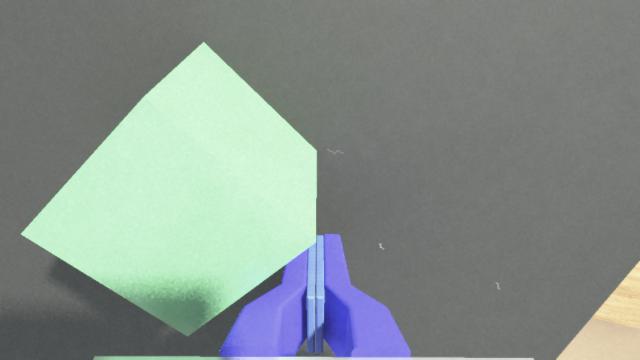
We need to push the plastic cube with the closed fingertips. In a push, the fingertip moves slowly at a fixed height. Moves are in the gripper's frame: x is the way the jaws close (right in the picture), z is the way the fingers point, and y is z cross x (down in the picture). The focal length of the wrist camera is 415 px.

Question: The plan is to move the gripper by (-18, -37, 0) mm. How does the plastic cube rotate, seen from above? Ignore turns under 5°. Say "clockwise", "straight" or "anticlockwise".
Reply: anticlockwise
